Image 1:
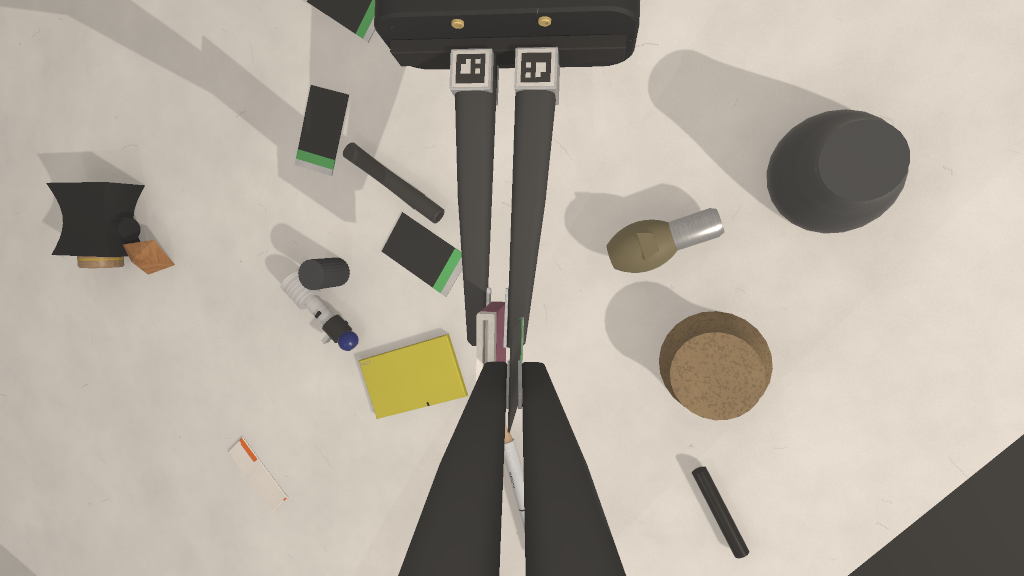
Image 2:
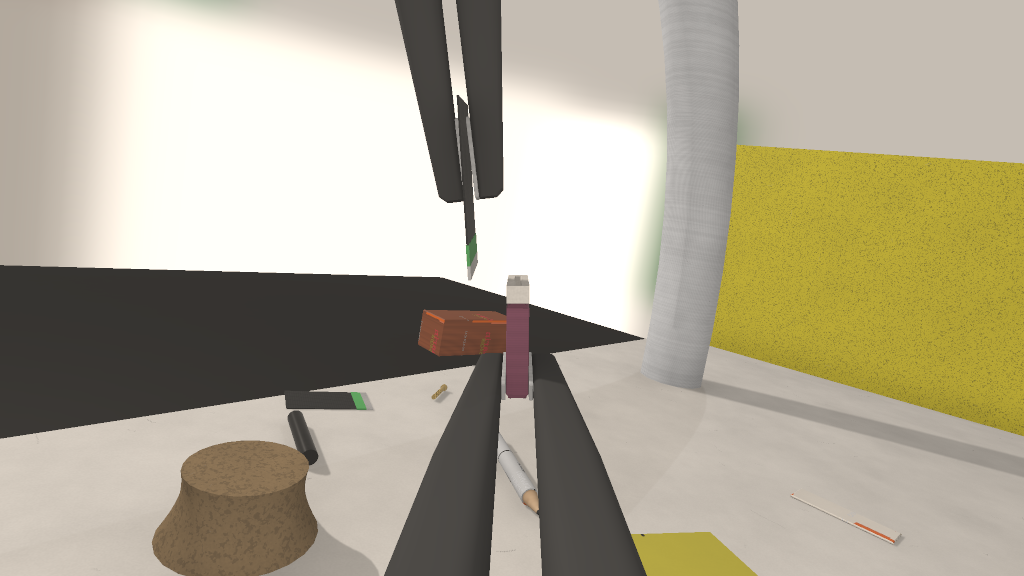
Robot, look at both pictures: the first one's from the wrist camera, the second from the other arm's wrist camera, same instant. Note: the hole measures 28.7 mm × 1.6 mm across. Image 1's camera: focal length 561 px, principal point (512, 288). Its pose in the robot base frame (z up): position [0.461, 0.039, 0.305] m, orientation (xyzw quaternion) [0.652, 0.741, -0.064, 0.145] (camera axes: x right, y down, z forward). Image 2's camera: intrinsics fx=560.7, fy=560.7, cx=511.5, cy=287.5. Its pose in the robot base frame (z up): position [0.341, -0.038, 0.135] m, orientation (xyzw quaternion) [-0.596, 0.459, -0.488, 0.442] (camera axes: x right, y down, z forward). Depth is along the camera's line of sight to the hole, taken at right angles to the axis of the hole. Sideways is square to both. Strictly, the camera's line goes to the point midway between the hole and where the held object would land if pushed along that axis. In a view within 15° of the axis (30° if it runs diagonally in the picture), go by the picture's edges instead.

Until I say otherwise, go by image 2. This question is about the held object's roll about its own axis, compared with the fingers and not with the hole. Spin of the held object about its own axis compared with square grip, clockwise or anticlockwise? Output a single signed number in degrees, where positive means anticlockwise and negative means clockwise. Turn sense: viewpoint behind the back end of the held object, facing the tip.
-1

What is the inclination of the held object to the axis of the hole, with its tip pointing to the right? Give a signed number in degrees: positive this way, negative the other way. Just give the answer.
3

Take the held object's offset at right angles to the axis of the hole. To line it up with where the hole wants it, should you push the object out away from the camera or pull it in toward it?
Push out

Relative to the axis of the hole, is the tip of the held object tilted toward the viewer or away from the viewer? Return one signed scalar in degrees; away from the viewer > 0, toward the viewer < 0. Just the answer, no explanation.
6

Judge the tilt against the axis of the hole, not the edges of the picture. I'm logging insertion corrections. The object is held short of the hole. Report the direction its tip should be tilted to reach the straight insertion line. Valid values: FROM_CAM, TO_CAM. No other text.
TO_CAM
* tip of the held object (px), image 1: (521, 356)
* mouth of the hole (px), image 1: (485, 359)
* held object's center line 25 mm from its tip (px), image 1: (516, 366)
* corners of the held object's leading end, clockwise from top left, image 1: (521, 318), (523, 318), (521, 394), (519, 394)
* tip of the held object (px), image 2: (473, 270)
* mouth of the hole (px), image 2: (518, 280)
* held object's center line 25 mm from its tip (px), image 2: (468, 189)
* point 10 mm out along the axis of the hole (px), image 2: (518, 248)
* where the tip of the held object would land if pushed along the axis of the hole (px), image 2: (473, 280)
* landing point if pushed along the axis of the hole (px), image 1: (522, 354)

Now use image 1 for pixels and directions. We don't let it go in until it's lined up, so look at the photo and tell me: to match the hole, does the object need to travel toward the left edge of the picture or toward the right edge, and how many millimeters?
Toward the left edge, 10.8 mm

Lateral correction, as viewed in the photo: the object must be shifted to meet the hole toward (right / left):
Left
